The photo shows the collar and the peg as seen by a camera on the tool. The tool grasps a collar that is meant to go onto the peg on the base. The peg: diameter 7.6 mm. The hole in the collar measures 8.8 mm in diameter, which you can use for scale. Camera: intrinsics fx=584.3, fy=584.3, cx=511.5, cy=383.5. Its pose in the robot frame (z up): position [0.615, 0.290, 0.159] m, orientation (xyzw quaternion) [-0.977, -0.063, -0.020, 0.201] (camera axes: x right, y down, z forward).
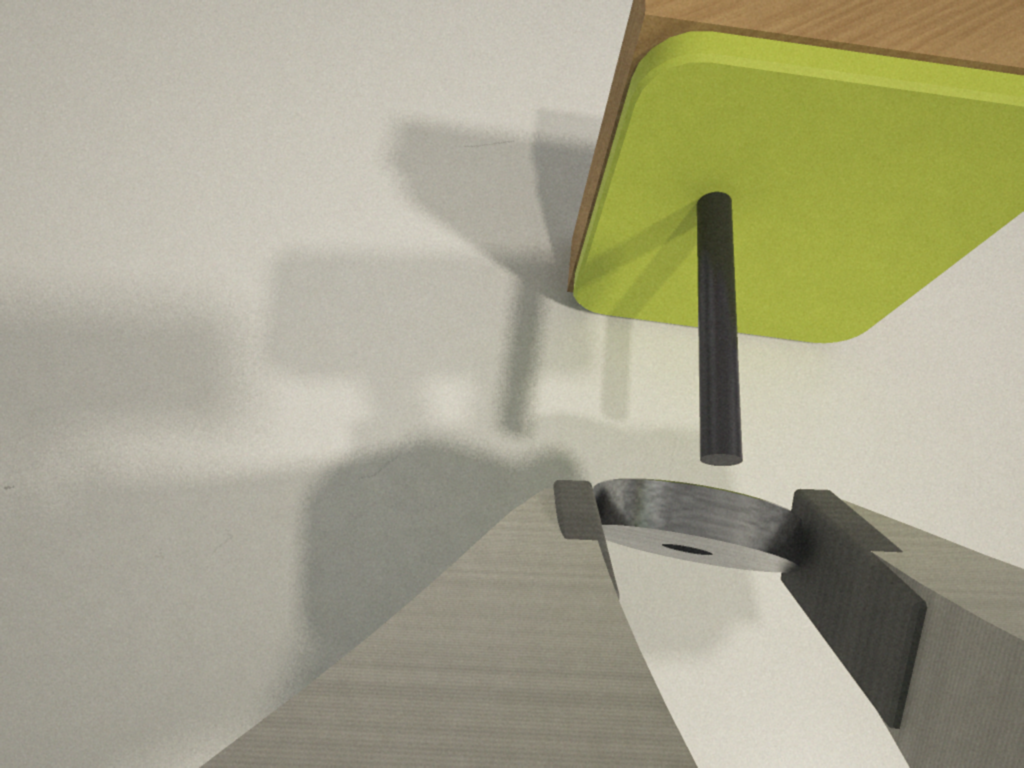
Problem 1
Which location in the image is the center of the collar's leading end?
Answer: [692, 505]
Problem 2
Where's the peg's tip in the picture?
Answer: [721, 460]
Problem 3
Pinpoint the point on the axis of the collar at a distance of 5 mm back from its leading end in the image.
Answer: [688, 533]
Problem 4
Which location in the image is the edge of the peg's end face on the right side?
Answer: [743, 460]
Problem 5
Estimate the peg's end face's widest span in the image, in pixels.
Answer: 43
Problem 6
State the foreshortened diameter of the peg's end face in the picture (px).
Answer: 12
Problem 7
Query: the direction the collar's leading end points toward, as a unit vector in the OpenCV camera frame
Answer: [0.21, -0.92, 0.33]
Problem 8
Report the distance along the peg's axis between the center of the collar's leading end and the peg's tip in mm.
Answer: 9.0 mm
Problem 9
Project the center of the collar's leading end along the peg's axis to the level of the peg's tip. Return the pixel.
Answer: [691, 458]
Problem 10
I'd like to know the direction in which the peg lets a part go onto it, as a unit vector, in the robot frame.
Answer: [0.00, 1.00, 0.00]
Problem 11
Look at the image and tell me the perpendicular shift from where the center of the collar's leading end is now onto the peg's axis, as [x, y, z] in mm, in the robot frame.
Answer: [5.2, 0.0, 1.0]
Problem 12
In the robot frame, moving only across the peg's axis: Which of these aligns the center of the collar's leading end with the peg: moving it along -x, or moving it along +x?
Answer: +x
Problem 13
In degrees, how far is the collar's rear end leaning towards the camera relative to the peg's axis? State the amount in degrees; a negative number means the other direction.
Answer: -2
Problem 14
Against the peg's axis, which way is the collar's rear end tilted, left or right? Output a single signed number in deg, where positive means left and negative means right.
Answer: 7
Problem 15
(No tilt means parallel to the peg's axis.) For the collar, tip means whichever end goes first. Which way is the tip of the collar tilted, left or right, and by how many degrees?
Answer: Right, 7 degrees
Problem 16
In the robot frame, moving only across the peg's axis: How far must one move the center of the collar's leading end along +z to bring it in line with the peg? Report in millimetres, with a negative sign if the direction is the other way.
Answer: 1.0
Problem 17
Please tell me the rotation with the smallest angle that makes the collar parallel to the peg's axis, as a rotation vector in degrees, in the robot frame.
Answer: [-4, 0, 5]
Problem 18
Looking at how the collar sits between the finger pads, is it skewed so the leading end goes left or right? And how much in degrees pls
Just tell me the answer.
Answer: 10° right
